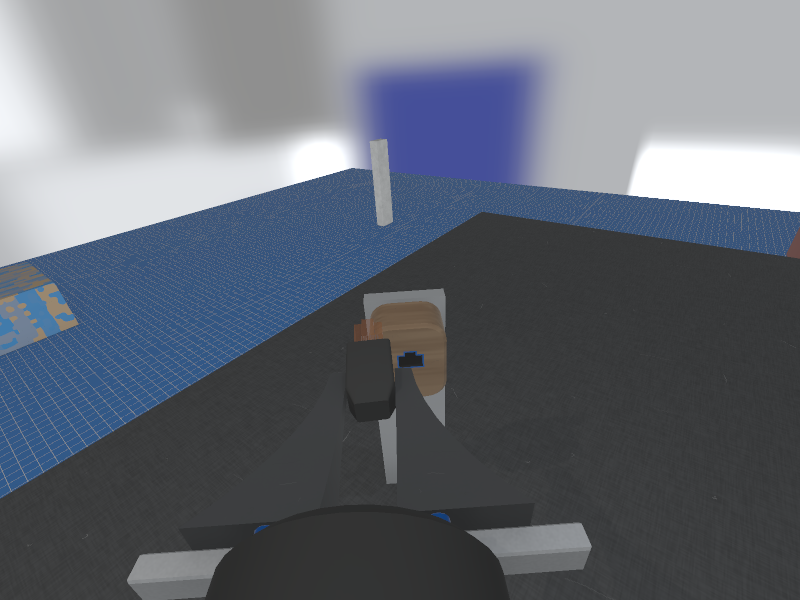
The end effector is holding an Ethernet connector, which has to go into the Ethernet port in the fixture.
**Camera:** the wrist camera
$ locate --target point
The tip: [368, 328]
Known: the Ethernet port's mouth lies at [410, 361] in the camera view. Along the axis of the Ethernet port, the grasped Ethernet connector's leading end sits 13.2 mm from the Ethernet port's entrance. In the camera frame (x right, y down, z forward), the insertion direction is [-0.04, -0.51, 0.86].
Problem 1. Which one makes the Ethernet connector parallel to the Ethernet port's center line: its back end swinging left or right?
Left
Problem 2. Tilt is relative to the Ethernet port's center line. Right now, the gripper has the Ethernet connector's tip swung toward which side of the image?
Left
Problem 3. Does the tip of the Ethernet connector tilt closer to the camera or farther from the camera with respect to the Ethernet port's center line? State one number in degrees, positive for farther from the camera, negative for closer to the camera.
-5
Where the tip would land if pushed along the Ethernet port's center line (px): [369, 312]
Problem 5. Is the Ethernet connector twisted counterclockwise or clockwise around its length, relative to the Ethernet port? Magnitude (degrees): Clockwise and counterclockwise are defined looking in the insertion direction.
0°
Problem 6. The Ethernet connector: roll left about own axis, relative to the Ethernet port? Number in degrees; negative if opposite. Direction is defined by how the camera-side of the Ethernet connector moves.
0
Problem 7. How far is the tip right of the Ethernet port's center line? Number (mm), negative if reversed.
-19.0
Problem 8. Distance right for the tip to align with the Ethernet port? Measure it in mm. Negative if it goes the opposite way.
19.0
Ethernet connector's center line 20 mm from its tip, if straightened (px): [366, 358]
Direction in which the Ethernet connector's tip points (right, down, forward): [-0.10, -0.58, 0.81]
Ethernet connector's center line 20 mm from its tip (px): [370, 361]
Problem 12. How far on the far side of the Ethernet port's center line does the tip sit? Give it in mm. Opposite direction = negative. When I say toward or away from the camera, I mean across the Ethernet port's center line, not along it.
-29.2
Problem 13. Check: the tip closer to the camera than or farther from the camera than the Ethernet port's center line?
Closer
